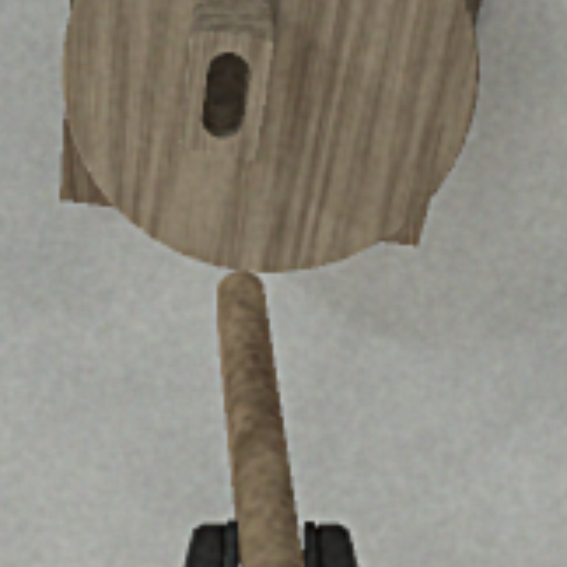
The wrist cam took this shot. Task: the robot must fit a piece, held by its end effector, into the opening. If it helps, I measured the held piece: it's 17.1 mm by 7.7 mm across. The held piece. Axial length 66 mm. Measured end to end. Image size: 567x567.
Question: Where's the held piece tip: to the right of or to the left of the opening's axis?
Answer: right

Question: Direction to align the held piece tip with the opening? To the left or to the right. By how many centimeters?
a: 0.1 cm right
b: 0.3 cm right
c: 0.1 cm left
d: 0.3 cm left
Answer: d

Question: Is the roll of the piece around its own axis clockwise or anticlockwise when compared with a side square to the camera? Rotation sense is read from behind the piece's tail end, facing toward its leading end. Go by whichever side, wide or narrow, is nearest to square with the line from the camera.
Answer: clockwise

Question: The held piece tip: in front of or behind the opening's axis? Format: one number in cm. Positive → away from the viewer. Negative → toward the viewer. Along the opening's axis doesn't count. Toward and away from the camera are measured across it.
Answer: 0.5

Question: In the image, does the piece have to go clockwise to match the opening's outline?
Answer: Yes.

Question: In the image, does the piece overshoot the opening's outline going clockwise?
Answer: No.

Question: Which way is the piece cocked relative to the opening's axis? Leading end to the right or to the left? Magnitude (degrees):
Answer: left, 4°

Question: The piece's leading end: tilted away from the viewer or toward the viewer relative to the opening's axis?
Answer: toward

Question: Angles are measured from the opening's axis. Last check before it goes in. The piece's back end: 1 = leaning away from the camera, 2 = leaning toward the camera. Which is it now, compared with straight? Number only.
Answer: 1
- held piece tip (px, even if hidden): x=240, y=311
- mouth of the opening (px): x=225, y=96
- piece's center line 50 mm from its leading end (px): x=265, y=523
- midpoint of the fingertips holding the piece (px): x=270, y=540
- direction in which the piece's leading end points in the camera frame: [-0.08, -0.69, 0.72]
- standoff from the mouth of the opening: 7.2 cm
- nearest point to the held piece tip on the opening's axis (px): x=220, y=287
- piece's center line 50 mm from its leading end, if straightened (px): x=239, y=515
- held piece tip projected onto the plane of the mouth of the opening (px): x=241, y=118
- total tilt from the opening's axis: 4°
